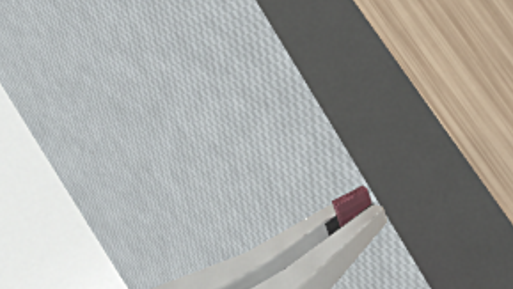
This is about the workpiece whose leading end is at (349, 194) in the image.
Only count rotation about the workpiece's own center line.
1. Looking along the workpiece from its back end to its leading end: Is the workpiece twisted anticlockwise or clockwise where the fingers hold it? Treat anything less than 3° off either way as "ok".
Anticlockwise
